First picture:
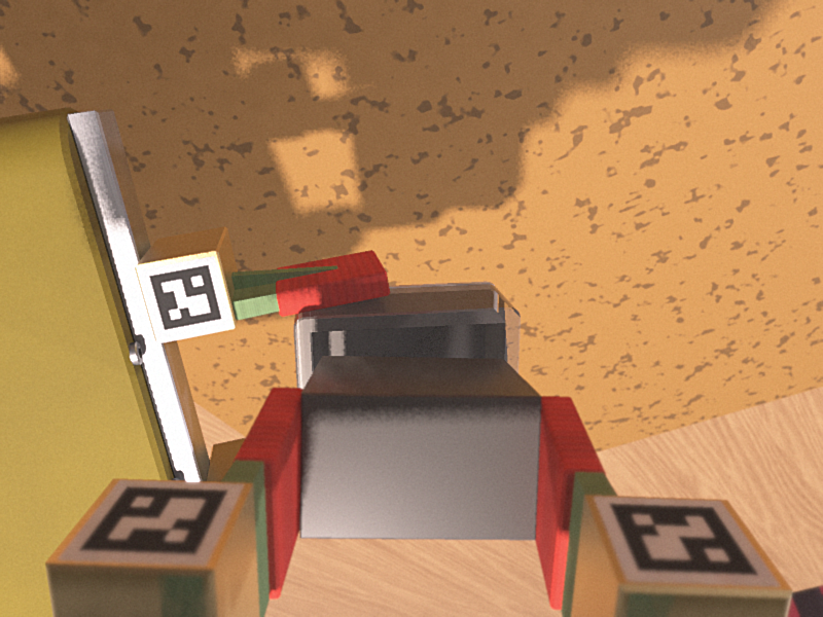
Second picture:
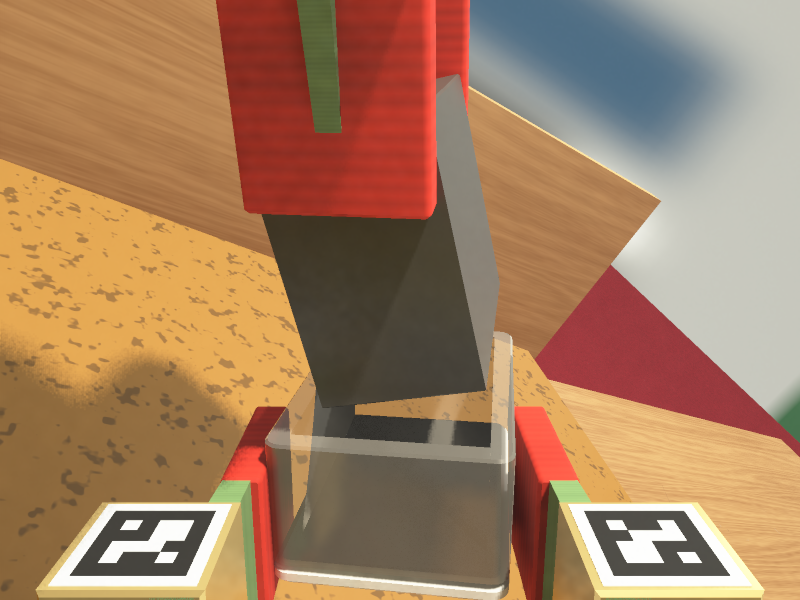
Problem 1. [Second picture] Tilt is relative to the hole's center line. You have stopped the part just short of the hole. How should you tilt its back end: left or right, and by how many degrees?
Right, 12.7°

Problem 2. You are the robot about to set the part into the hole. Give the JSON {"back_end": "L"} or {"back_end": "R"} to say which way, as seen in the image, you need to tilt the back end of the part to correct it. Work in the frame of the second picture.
{"back_end": "R"}

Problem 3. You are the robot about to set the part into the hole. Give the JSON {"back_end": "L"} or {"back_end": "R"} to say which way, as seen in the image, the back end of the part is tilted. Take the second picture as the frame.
{"back_end": "L"}

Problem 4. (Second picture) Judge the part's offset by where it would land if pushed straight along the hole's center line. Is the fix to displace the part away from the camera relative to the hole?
Yes

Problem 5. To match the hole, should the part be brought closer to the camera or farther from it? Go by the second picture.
Farther

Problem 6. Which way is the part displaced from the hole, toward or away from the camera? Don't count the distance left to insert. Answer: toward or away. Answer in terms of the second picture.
toward

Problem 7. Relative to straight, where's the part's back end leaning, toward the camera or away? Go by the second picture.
It's leaning toward the camera.

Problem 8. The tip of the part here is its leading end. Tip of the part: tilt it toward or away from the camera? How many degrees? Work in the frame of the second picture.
Toward, 3.8°

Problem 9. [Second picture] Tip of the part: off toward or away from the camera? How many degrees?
Away, 3.8°

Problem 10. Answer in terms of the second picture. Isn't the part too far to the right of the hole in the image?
Yes

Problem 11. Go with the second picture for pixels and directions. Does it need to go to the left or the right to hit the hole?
left

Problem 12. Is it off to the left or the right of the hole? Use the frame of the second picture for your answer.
right

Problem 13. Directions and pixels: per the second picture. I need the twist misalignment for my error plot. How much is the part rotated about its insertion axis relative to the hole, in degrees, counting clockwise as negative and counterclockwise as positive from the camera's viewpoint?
-2.8°

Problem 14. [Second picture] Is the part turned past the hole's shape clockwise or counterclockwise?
clockwise

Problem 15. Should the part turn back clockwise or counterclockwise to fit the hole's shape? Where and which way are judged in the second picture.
counterclockwise
